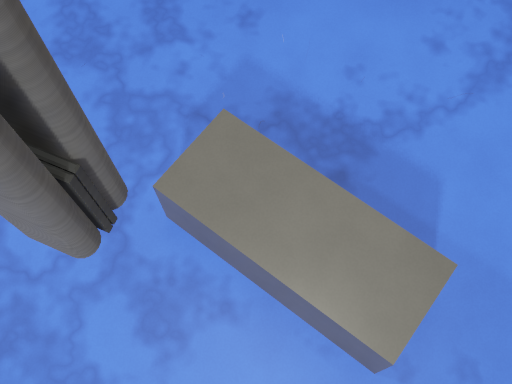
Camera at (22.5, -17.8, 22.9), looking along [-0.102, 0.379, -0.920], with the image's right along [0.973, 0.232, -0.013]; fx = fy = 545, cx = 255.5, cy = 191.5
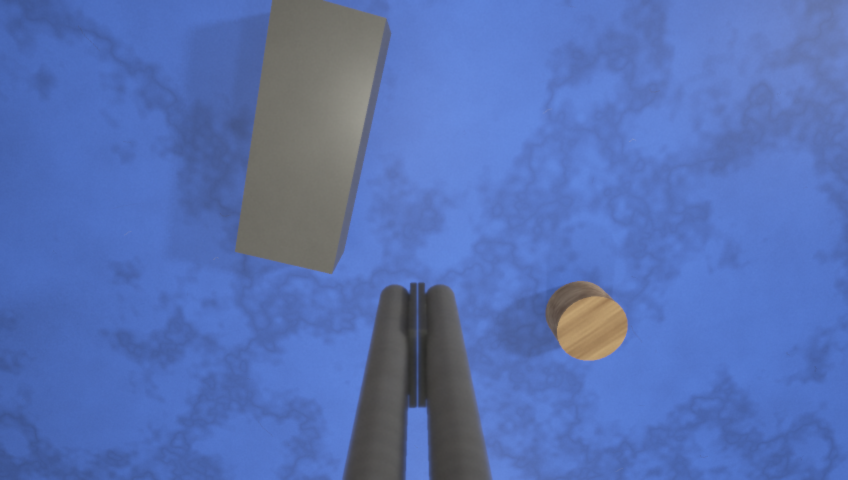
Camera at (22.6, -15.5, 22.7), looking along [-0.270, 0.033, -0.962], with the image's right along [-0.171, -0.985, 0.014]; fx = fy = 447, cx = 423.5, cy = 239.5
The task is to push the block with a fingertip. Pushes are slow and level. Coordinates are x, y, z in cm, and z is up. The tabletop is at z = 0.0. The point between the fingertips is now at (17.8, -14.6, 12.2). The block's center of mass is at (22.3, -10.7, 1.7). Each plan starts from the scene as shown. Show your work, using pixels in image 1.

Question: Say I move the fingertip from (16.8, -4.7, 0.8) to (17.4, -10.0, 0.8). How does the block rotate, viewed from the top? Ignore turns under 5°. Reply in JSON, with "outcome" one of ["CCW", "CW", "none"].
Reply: Center of mass: (297, 238)
Path: (208, 102) to (188, 206)
Looking along the push, its line passes 4.8 cm right of the center of mass.
Pushing on the right turns it counterclockwise.
Answer: {"outcome": "CCW"}

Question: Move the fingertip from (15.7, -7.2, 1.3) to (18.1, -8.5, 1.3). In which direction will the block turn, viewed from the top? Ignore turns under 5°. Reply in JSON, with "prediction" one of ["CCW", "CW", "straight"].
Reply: Center of mass: (297, 238)
Path: (169, 138) to (212, 173)
The line of the push goes through the center of mass.
That leaves almost no lever to turn it.
Answer: {"prediction": "straight"}

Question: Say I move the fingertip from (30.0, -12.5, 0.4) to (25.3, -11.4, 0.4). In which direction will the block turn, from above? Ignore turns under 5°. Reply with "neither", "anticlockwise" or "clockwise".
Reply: Center of mass: (297, 238)
Path: (475, 332) to (363, 279)
The line of the push goes through the center of mass.
That leaves almost no lever to turn it.
Answer: neither

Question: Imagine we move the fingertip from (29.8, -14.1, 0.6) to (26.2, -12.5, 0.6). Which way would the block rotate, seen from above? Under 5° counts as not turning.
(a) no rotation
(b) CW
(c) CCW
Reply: Center of mass: (297, 238)
Path: (467, 372) to (381, 311)
Looking along the push, its line passes 0.1 cm left of the center of mass.
That leaves almost no lever to turn it.
Answer: a

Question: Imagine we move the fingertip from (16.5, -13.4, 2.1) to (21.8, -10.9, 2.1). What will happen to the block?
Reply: Center of mass: (297, 238)
Path: (138, 268) to (286, 237)
The line of the push goes through the center of mass.
The fingertip meets that side 40° from head-on, so it slides along it, and the force ends up left of the center of mass.
That turns it clockwise.
Answer: It slides, and turns clockwise by about 10° (seen from above).
